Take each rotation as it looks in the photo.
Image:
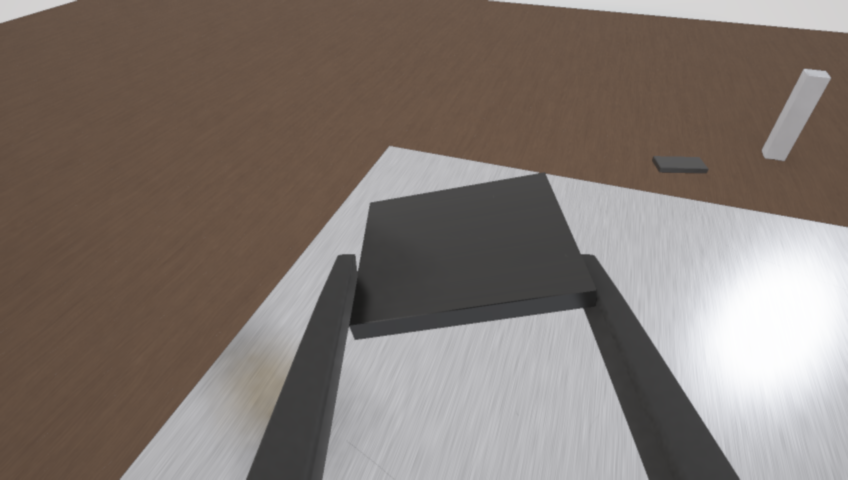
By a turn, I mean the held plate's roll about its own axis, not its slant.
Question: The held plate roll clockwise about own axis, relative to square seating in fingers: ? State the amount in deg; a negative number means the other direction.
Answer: -11
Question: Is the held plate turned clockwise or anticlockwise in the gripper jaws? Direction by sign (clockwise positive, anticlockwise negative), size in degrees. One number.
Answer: -11
